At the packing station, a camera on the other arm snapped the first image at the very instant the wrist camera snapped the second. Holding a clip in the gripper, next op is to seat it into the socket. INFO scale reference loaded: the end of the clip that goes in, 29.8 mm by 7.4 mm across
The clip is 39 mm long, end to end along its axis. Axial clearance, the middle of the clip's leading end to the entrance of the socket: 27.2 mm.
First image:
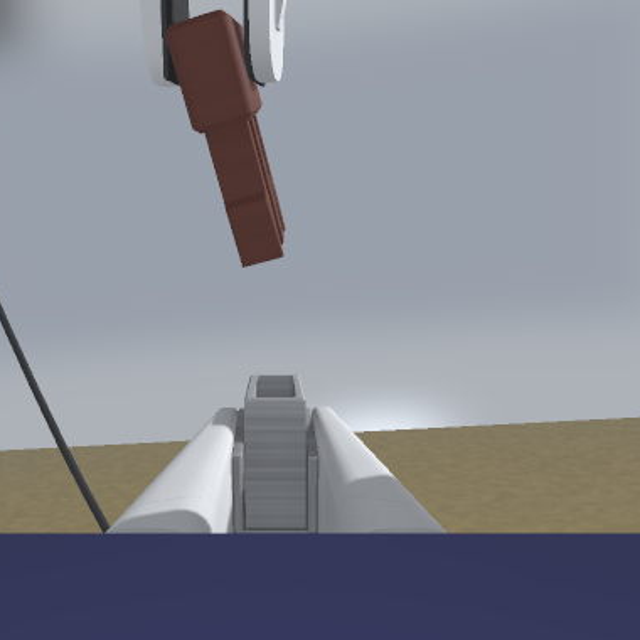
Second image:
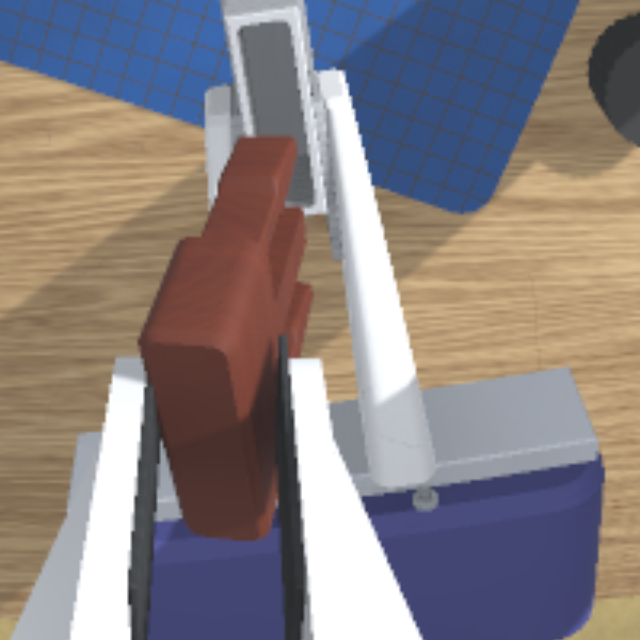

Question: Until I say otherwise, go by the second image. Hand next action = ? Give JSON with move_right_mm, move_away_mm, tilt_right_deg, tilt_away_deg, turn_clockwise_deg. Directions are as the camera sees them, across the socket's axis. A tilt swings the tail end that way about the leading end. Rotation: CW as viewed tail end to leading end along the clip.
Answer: {"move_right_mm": 1.2, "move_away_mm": -4.6, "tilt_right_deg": 14, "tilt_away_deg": -14, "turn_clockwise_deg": -3}
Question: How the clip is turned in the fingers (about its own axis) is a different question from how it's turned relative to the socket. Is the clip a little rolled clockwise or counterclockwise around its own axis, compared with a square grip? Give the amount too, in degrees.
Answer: 8.0 degrees counterclockwise
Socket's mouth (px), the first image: (274, 385)
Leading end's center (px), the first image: (265, 246)
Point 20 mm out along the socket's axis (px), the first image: (273, 284)
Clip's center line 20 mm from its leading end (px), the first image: (236, 139)
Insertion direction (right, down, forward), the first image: [0.01, 0.99, 0.16]
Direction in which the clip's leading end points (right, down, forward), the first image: [0.27, 0.89, 0.36]
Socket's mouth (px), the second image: (277, 119)
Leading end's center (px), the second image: (277, 221)
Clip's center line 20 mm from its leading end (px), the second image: (245, 327)
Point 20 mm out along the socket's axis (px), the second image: (282, 167)
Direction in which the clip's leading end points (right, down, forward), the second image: [0.24, -0.60, 0.76]
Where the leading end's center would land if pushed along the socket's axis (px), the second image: (272, 148)
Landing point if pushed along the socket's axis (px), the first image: (267, 388)
